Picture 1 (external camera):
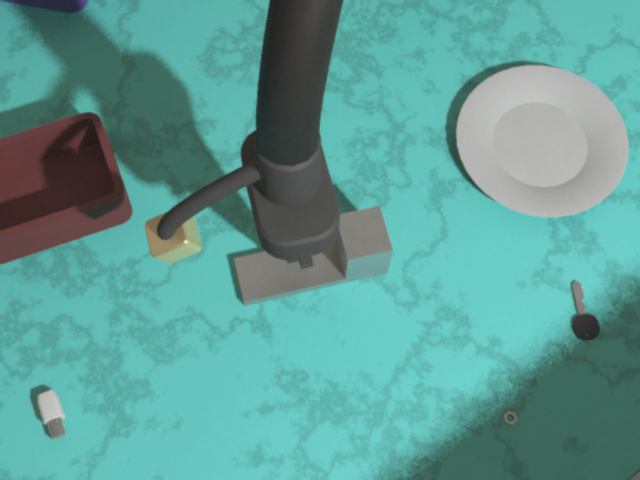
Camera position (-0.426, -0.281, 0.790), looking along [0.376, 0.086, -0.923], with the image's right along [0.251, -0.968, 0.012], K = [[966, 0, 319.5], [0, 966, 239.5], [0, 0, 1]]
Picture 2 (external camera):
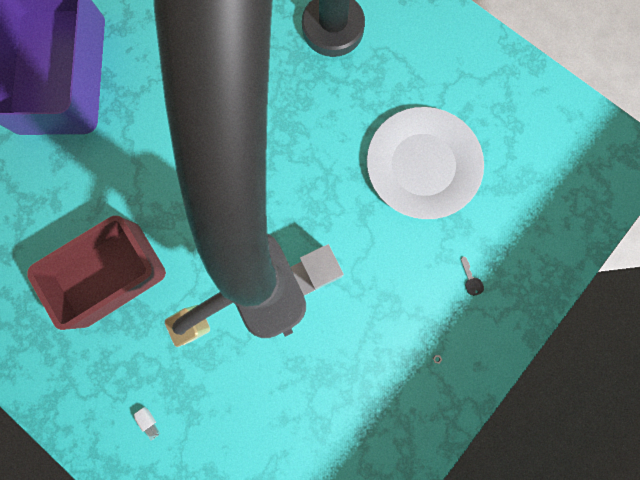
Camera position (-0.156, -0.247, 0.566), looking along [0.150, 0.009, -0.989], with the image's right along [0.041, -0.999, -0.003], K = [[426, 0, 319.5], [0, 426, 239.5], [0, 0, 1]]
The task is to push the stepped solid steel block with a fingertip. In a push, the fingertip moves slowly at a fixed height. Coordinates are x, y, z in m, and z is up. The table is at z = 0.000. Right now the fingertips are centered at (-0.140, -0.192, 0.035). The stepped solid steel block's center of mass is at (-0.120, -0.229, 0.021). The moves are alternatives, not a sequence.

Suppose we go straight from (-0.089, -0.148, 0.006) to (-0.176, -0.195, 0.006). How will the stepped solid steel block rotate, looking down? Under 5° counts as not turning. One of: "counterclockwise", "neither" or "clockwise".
counterclockwise

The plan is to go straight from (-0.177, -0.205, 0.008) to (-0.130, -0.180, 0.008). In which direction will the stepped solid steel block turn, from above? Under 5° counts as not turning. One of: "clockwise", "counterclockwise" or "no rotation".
clockwise

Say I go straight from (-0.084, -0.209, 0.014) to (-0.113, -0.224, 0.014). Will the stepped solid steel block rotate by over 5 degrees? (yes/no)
no

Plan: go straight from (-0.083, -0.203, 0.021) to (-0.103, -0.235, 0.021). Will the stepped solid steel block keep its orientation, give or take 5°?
No

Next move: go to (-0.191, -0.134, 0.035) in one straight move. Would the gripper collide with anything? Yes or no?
No

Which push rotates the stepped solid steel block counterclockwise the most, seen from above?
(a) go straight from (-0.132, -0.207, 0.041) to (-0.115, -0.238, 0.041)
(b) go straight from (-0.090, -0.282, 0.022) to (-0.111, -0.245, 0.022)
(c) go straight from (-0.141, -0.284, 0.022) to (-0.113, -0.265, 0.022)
(c)

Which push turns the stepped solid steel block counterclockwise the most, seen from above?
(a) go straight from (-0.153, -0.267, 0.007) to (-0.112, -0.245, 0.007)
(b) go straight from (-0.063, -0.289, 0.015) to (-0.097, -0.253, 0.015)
(a)

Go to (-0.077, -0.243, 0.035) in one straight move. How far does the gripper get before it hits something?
About 0.039 m

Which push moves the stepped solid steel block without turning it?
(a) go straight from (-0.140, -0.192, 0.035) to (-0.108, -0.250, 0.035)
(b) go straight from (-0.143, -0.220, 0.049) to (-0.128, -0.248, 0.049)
(a)

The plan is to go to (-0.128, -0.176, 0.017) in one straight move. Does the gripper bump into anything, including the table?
No

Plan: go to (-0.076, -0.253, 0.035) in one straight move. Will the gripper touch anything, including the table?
Yes.
